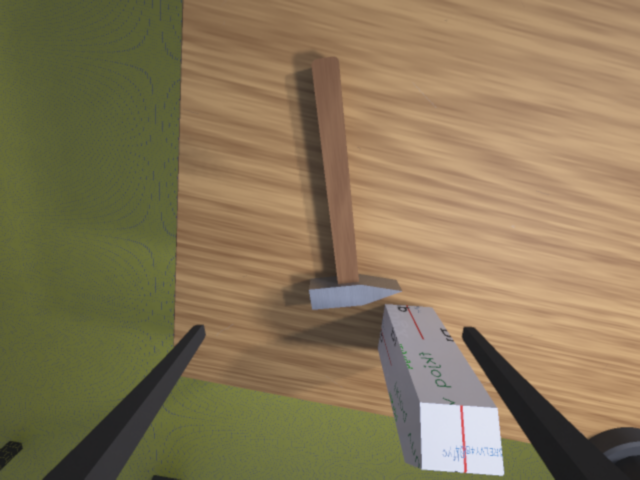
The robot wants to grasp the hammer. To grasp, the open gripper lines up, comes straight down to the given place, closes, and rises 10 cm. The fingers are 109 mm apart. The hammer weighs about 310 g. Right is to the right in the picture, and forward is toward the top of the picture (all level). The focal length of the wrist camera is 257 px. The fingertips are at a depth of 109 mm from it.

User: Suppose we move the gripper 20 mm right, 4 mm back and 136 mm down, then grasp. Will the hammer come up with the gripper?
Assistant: Yes.

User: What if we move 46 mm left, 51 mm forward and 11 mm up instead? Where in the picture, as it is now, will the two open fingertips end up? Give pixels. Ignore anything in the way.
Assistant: [31, 221] and [360, 217]

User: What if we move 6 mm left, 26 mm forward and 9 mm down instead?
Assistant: [192, 266] and [449, 265]

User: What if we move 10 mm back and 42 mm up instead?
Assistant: [144, 451] and [529, 462]

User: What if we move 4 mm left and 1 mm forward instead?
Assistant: [196, 327] and [453, 329]

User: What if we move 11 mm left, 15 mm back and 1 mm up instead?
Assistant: [186, 357] and [431, 360]

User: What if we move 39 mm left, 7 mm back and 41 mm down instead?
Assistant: [173, 292] and [357, 292]

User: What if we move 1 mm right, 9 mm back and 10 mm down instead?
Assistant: [219, 331] and [449, 332]

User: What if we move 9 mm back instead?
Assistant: [208, 346] and [458, 349]
